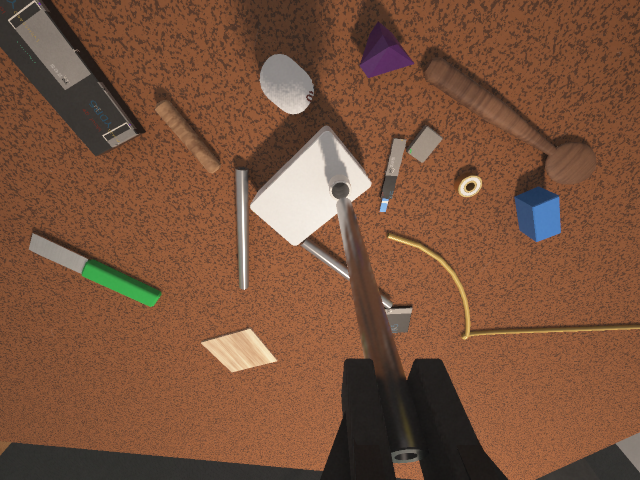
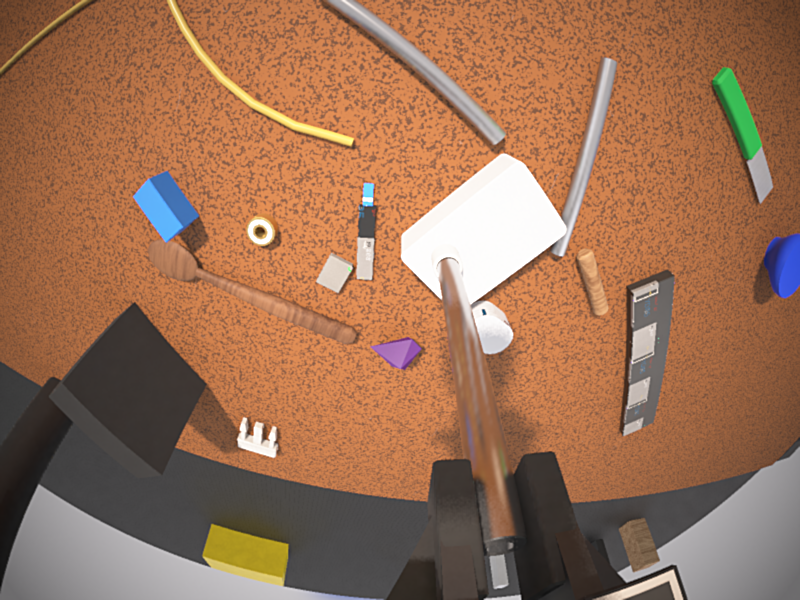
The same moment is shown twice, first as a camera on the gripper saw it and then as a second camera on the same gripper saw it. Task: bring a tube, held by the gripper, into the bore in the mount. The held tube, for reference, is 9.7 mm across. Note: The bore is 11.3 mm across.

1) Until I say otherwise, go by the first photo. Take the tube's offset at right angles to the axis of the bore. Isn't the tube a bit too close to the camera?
No
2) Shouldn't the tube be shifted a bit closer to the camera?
Yes
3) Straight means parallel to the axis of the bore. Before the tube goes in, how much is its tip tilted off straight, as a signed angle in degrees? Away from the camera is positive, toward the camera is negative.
-3°
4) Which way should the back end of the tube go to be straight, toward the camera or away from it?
Toward the camera, by 3°.
